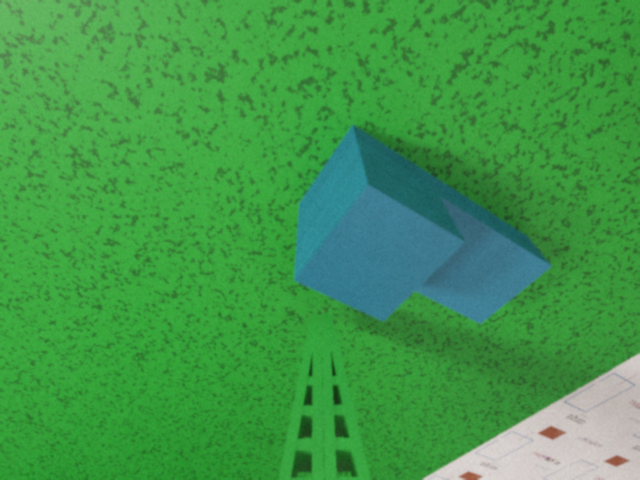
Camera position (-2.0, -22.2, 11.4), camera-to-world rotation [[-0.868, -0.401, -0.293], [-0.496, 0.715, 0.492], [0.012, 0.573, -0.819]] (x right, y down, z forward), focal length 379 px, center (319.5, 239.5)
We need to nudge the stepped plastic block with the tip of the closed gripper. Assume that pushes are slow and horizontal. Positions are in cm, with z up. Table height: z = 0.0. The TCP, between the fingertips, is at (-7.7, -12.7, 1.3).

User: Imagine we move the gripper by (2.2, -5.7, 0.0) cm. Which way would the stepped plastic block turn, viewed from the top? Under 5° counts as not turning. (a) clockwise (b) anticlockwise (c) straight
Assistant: a

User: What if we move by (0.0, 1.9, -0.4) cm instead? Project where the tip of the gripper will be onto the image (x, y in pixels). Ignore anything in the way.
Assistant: (298, 345)
